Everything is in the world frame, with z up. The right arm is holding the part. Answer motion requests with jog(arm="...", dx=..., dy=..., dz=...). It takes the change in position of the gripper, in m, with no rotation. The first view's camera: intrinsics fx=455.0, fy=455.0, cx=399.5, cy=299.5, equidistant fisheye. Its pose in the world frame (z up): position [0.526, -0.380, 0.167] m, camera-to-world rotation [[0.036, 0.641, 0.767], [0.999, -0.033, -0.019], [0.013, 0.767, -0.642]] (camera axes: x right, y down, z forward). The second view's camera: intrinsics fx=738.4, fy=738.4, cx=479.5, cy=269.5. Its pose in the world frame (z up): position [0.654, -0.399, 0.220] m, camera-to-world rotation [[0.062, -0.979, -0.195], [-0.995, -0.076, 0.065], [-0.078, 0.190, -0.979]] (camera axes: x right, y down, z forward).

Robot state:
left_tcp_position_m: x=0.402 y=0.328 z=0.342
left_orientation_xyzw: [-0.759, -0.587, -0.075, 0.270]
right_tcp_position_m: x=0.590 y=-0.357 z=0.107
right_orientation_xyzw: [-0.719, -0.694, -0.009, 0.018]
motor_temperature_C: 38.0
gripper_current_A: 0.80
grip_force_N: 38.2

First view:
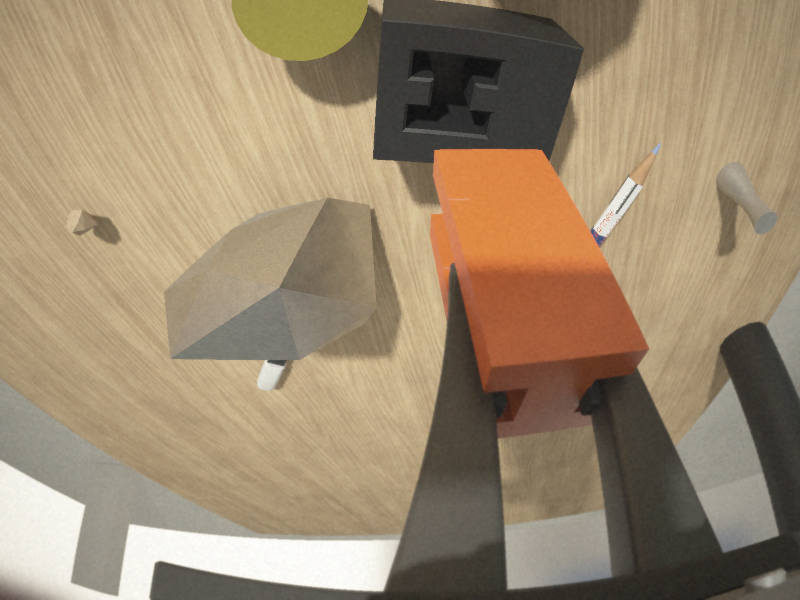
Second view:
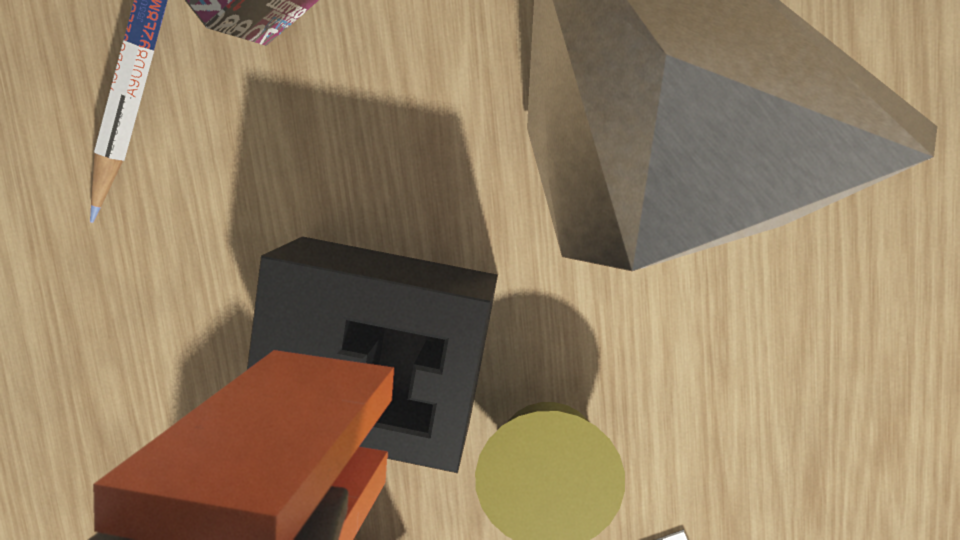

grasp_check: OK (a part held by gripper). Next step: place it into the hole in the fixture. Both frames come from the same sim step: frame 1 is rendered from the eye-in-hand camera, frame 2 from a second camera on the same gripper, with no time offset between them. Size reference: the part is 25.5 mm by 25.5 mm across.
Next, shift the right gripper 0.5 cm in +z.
jog(arm="right", dx=0.000, dy=0.000, dz=0.005)
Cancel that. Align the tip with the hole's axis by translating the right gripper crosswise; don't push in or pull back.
jog(arm="right", dx=-0.007, dy=-0.003, dz=0.000)
